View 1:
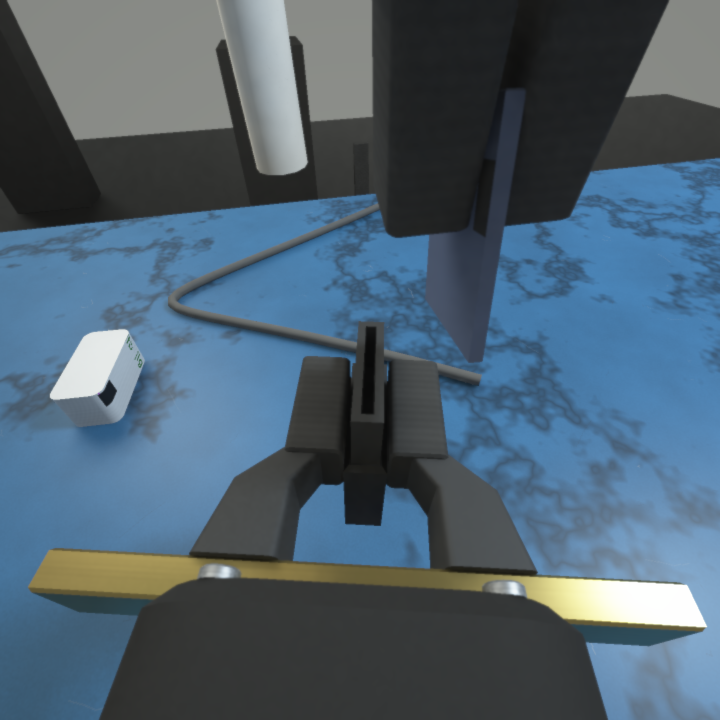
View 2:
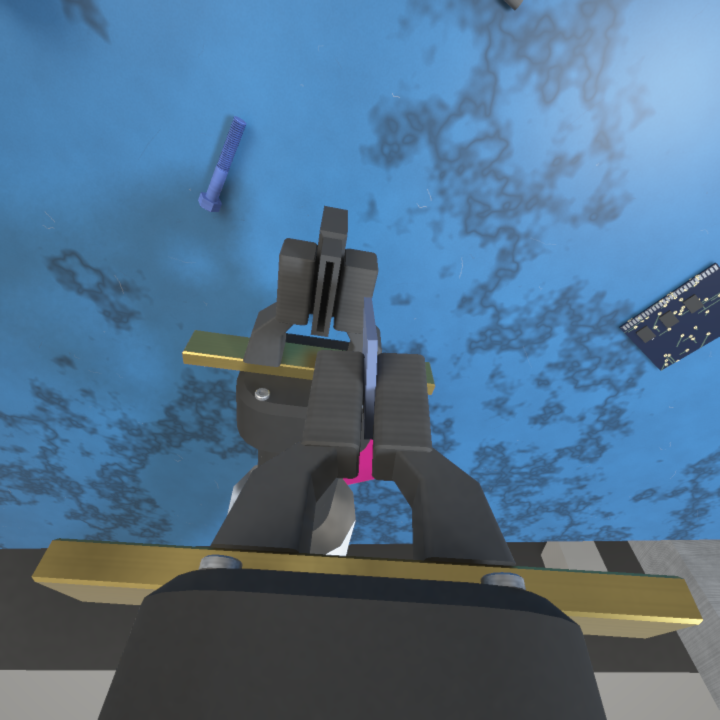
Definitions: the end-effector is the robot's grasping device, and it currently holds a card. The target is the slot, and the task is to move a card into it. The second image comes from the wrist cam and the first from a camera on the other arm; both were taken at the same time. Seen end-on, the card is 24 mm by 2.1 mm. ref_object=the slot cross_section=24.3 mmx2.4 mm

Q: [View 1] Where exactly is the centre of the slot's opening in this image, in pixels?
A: (369, 365)

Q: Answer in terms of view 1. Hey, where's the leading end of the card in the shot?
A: (449, 326)

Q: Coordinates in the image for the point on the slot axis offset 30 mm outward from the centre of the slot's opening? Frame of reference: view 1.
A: (375, 219)

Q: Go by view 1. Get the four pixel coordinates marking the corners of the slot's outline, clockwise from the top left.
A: (365, 326), (376, 326), (374, 414), (360, 414)

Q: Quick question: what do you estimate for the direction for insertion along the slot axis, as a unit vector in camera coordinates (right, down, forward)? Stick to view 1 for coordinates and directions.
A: [-0.01, 0.71, 0.70]

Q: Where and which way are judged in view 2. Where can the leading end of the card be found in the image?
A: (366, 338)

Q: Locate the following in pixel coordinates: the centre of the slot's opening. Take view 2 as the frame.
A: (324, 299)

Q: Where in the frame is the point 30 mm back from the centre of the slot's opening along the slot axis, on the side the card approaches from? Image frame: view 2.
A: (318, 359)

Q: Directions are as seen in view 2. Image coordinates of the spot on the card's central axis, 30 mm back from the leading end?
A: (370, 388)

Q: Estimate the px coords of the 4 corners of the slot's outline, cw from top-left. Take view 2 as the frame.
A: (326, 261), (334, 262), (323, 332), (316, 331)

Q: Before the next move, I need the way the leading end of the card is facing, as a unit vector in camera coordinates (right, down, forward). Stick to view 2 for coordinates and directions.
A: [-0.01, -0.41, 0.91]

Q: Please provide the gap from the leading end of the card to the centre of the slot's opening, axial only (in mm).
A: 13.2 mm

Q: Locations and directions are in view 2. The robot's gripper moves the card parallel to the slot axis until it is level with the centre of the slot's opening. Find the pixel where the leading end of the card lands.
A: (365, 313)

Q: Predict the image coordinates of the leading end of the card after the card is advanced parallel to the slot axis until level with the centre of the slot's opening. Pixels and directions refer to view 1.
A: (437, 379)

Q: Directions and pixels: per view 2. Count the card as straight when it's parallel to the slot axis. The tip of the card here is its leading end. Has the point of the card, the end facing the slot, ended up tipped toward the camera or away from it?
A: Away from it

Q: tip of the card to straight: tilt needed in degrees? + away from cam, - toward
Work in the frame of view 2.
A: -13.5°

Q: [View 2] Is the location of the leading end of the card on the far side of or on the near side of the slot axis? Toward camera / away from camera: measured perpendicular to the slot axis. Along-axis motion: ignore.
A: Far side

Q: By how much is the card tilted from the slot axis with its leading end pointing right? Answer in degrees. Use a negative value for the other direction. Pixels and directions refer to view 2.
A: 1.0

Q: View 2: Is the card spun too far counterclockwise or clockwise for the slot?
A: Counterclockwise

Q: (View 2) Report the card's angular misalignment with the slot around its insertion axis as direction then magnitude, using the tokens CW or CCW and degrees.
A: CCW 9.2

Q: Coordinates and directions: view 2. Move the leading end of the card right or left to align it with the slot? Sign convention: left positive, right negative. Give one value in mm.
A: 12.6

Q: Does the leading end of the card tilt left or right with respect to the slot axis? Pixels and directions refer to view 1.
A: Right

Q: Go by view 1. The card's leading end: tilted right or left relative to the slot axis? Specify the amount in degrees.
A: Right, 4.5°
